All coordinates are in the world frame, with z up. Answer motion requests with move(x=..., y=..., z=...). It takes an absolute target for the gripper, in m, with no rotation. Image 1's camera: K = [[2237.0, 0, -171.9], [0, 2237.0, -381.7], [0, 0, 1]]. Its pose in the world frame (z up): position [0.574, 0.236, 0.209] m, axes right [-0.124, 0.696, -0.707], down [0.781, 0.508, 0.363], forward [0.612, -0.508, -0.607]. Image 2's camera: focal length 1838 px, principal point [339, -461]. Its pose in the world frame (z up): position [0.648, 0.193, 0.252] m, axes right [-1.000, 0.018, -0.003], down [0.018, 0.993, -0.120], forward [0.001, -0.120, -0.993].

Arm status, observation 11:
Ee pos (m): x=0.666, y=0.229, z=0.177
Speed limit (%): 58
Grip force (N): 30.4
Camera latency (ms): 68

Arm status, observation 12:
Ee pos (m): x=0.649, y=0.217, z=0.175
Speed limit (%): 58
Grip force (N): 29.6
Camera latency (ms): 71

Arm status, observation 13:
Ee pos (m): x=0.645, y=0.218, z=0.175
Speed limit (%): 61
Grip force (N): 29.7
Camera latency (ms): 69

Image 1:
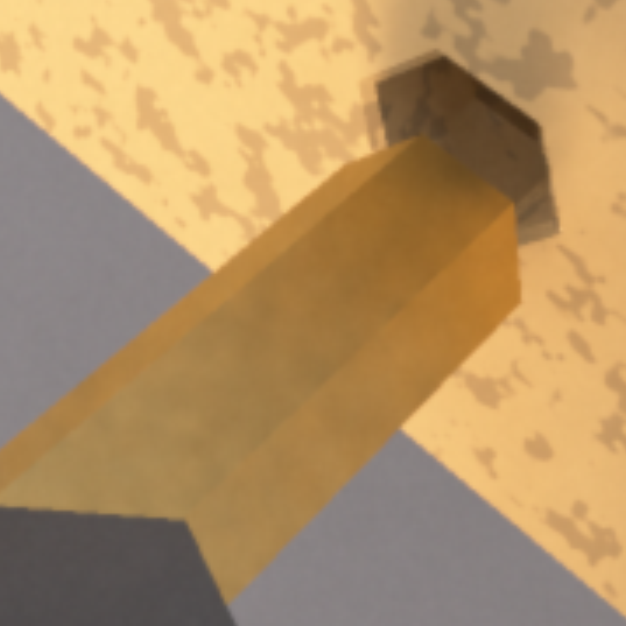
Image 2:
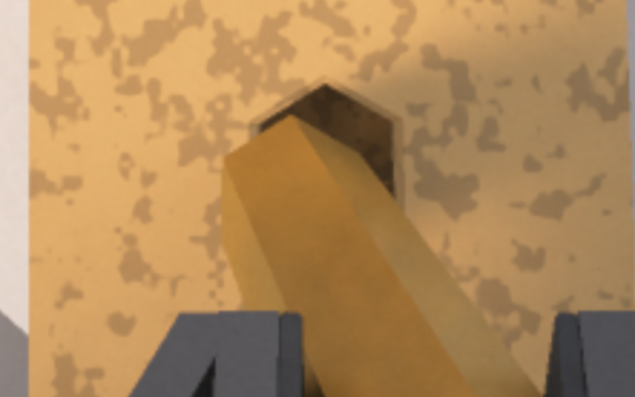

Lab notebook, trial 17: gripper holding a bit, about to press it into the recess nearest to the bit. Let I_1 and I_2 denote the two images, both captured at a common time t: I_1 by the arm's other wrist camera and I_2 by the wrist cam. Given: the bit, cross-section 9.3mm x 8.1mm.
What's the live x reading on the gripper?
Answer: 0.645
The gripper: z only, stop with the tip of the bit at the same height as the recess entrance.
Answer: move(x=0.645, y=0.218, z=0.173)
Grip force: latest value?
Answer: 29.7 N
